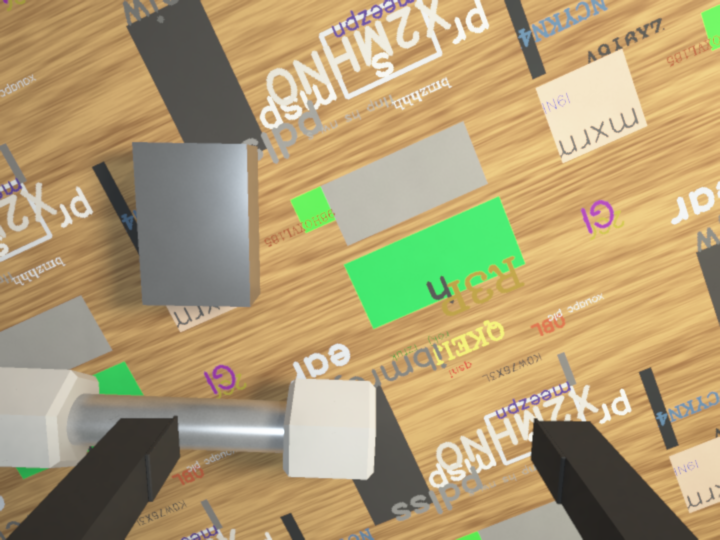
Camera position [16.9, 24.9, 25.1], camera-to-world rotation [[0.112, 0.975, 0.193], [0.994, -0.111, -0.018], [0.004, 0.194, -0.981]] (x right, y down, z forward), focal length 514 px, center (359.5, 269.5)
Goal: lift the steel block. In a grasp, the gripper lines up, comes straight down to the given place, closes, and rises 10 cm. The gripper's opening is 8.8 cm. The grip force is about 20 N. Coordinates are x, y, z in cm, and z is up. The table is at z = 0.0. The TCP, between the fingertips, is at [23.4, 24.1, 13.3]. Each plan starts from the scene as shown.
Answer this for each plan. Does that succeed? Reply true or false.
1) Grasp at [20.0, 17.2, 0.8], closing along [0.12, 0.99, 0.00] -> true
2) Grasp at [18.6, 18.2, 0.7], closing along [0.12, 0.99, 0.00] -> true
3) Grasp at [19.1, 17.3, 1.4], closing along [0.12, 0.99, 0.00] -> true
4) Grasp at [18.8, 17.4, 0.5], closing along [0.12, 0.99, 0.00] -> true
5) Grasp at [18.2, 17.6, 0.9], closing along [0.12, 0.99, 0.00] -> true
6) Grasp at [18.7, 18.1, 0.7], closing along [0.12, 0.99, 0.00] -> true
